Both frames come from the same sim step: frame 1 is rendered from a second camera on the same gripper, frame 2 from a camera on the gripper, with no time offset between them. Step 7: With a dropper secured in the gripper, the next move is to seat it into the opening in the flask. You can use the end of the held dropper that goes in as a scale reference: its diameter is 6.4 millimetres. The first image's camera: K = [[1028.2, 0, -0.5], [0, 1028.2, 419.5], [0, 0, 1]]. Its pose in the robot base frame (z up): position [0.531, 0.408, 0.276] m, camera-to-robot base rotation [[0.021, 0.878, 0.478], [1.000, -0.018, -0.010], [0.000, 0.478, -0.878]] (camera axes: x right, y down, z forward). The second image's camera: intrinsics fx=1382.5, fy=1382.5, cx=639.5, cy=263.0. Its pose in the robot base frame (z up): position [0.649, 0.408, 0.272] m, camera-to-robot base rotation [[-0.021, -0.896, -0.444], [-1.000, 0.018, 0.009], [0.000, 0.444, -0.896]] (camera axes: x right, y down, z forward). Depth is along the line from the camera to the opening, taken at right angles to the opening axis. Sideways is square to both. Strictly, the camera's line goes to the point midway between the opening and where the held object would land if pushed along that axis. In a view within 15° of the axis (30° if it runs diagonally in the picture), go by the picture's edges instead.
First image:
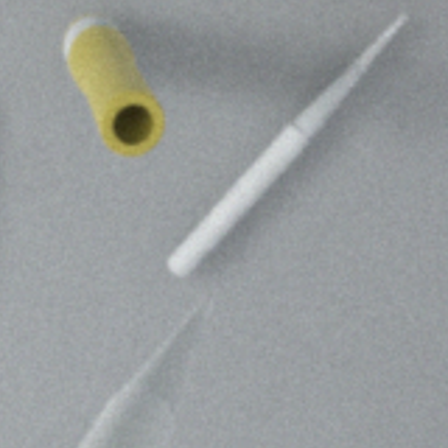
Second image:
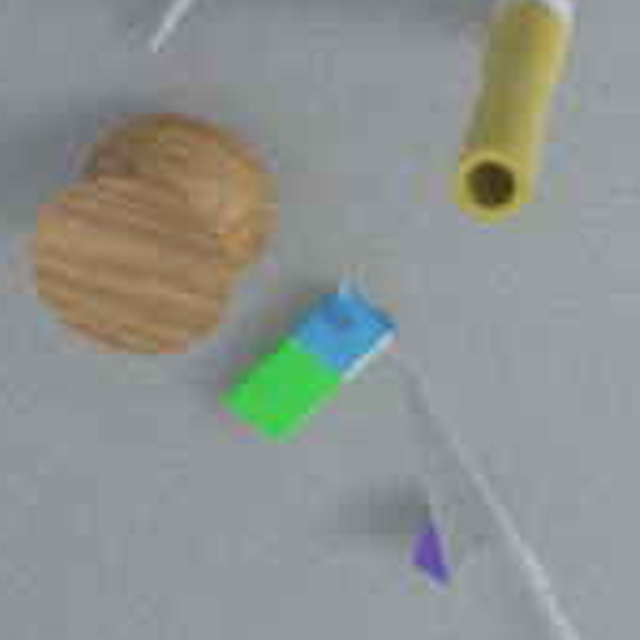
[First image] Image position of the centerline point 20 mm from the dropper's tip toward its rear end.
[174, 358]
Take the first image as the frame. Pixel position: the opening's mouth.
[132, 124]
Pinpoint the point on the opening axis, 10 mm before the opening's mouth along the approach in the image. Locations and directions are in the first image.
[139, 138]
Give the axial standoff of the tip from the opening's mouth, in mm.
61.5
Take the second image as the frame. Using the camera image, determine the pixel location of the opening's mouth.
[490, 185]
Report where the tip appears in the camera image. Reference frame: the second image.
[394, 350]
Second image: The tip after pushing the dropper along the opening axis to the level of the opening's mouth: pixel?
[464, 130]
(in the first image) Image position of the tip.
[208, 299]
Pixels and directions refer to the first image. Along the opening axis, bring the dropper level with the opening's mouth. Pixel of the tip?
[148, 171]
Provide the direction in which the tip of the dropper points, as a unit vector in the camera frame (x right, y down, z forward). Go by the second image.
[-0.36, -0.43, 0.83]
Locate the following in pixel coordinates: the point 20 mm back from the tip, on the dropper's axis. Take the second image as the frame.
[442, 460]
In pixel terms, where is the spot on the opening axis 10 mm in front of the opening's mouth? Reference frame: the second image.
[483, 214]
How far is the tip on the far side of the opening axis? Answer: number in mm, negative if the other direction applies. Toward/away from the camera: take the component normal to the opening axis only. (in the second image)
-7.0
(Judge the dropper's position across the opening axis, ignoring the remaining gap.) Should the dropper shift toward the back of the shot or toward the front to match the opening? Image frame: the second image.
Toward the back
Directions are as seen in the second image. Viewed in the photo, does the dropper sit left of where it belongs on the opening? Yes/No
Yes
